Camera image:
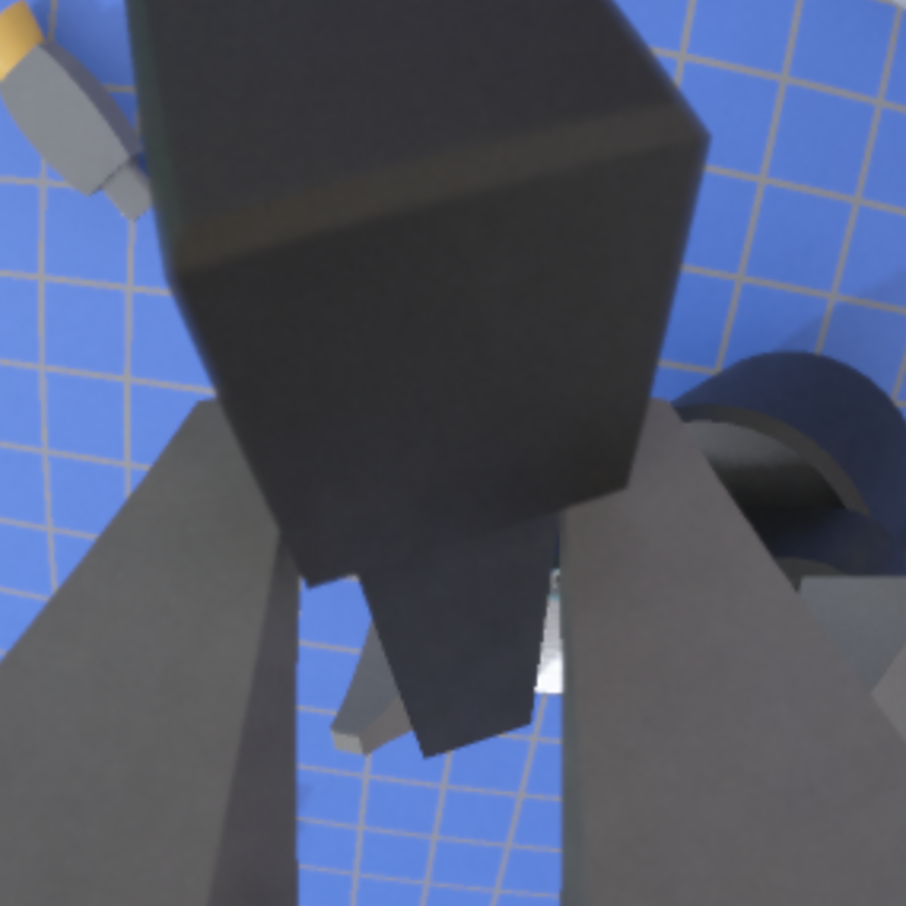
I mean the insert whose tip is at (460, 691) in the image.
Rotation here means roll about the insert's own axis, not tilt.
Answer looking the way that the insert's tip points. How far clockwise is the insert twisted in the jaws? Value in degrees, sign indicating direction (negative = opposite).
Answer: -19
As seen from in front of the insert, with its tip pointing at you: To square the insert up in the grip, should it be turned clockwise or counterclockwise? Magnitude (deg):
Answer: Counterclockwise, 19°
